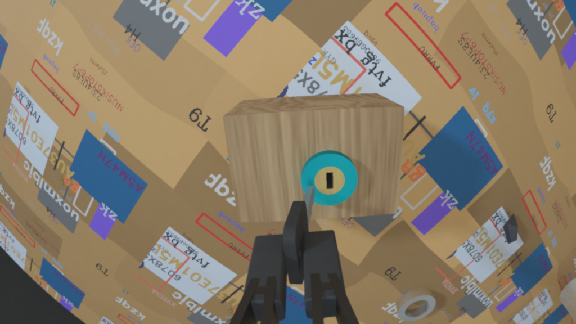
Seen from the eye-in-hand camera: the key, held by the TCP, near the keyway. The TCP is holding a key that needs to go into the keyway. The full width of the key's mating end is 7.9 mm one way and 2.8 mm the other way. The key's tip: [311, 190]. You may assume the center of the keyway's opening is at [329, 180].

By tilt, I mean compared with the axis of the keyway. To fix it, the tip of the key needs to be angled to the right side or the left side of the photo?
It needs to be angled to the left side.

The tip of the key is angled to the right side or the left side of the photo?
It is angled to the right side.

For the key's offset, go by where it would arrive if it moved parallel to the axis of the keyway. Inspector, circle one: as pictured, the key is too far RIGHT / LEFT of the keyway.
Left

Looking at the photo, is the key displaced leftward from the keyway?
Yes

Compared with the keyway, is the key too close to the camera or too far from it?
Too far

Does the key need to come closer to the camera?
Yes.

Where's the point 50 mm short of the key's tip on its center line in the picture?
[292, 261]

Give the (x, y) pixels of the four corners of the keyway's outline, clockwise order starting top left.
[326, 172], [333, 172], [333, 188], [326, 189]

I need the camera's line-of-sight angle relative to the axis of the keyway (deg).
25°

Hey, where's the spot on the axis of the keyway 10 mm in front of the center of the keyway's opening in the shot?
[332, 190]

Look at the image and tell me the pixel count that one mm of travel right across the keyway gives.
2.2

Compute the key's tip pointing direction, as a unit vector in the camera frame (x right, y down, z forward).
[0.19, -0.35, 0.92]

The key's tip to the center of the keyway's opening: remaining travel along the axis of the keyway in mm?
0.4 mm

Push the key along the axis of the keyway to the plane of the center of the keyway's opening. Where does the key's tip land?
[311, 190]

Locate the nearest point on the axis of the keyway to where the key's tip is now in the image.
[329, 181]
